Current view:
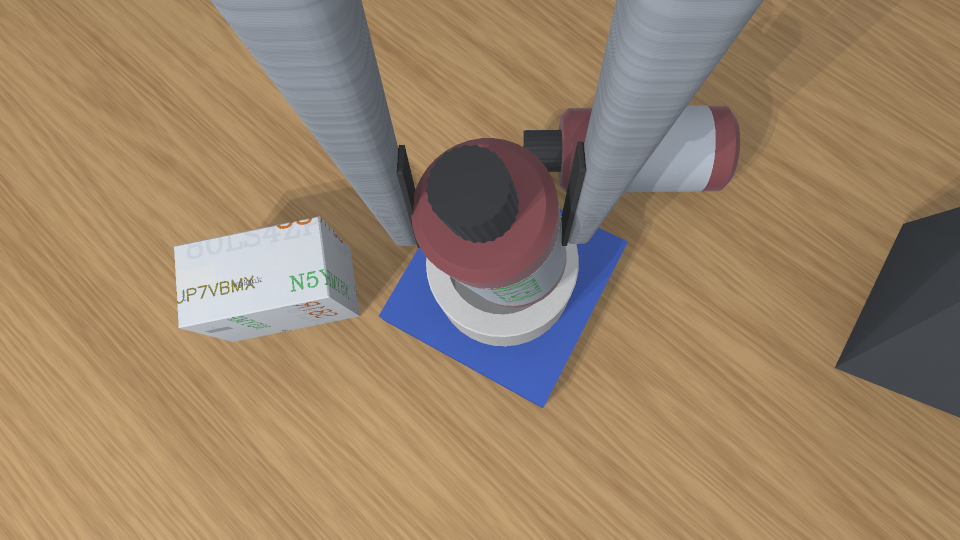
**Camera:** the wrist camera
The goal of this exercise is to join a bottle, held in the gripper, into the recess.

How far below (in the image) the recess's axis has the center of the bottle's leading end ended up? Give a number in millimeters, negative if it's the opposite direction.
0.8
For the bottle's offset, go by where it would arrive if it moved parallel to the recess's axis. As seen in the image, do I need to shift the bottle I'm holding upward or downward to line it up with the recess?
upward
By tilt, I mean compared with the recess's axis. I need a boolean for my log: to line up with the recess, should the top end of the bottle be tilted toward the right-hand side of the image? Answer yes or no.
yes
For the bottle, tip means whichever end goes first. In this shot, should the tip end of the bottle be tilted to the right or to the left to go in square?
It should be tilted to the left.
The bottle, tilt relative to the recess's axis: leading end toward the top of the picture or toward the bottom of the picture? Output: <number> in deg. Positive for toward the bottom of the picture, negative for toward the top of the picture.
-5
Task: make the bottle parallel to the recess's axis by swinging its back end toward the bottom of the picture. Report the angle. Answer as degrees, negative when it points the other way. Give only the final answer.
-5
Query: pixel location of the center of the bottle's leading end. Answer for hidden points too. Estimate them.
(515, 258)
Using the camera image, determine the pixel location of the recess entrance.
(501, 260)
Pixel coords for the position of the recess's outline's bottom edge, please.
(502, 314)
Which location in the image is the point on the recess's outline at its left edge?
(447, 261)
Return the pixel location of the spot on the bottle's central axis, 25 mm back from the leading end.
(502, 238)
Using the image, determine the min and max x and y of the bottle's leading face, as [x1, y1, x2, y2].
[473, 216, 558, 300]
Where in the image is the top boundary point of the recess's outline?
(501, 209)
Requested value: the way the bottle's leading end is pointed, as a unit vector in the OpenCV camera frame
[0.18, 0.15, 0.97]
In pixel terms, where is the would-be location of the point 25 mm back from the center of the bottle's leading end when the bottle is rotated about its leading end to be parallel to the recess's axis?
(515, 228)
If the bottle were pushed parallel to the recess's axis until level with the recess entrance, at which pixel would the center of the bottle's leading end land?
(515, 263)
